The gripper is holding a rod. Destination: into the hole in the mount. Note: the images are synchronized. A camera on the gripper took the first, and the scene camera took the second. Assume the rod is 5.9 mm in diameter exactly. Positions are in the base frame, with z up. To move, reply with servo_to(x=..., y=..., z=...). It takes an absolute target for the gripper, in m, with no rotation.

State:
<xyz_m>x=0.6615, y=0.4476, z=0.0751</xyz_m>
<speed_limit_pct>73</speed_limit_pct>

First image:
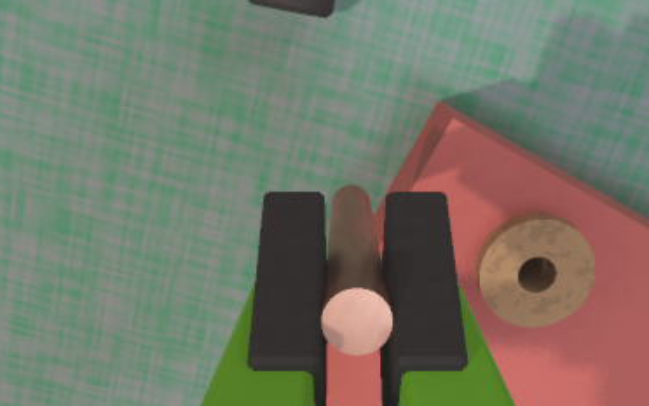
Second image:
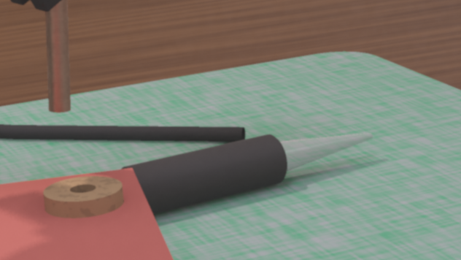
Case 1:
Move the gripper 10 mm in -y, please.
servo_to(x=0.6615, y=0.4376, z=0.0751)
